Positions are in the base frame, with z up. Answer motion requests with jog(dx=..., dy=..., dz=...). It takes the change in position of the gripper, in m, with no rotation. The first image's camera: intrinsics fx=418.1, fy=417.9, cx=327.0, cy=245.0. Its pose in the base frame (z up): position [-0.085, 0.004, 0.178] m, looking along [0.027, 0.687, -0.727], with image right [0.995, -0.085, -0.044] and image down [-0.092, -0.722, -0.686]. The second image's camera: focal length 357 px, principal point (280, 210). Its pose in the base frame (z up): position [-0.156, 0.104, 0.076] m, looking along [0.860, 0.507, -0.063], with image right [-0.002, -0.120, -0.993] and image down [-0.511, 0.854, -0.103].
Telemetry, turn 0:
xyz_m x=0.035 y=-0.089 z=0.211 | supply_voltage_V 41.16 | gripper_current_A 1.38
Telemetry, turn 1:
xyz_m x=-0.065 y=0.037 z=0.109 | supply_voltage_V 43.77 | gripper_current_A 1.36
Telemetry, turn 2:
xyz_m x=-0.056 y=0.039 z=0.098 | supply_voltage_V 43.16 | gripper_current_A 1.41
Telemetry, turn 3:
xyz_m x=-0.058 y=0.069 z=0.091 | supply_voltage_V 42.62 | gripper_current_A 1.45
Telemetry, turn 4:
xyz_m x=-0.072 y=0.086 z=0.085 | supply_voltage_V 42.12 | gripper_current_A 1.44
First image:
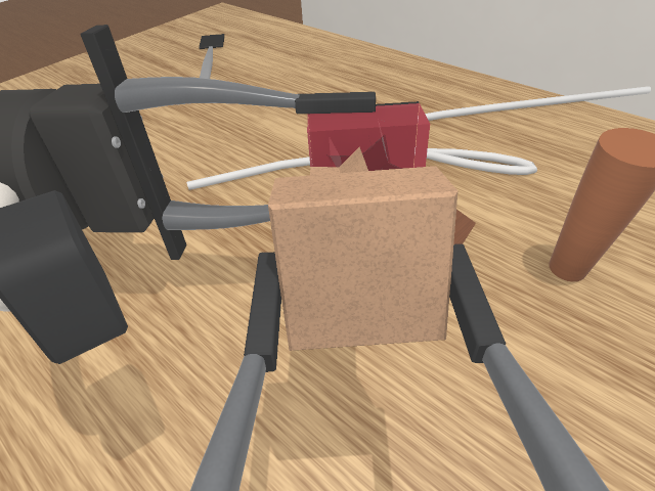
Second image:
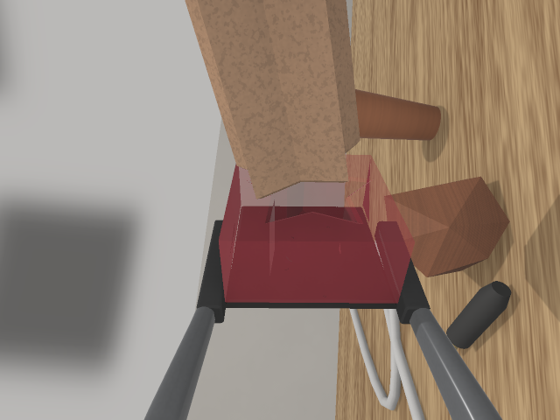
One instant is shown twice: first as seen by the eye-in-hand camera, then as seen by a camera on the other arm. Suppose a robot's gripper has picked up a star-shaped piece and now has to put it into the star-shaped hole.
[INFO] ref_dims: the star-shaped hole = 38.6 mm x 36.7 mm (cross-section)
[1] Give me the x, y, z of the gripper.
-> x=-0.072 y=0.086 z=0.085
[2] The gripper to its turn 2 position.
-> jog(dx=0.016, dy=-0.047, dz=0.013)
